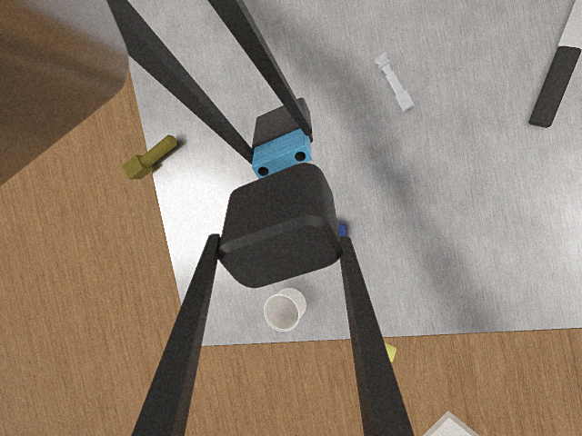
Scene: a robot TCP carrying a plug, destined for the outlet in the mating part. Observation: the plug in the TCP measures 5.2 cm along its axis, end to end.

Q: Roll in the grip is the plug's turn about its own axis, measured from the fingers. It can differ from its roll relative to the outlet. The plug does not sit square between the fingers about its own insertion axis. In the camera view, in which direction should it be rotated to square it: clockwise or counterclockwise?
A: Clockwise
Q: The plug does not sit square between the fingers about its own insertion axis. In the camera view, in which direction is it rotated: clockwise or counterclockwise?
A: Counterclockwise
